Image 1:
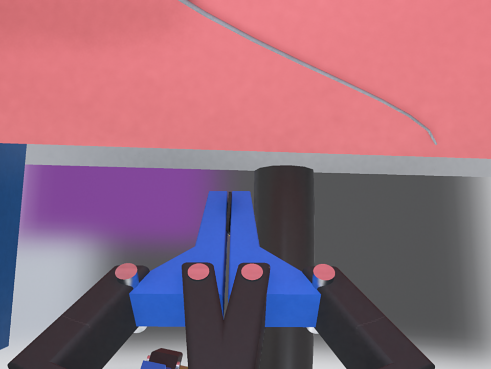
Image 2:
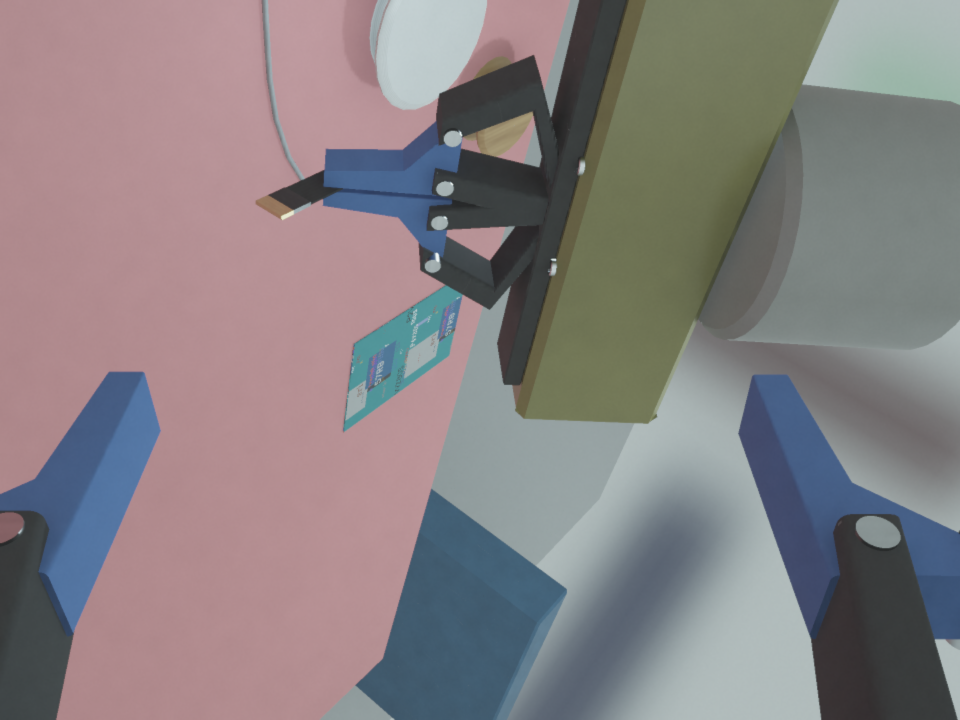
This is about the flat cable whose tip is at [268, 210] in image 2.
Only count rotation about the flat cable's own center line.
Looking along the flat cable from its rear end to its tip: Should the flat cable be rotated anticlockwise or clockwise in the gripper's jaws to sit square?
anticlockwise
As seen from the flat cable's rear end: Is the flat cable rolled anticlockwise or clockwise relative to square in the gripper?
clockwise
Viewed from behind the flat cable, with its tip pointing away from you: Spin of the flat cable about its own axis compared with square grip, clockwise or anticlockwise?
clockwise
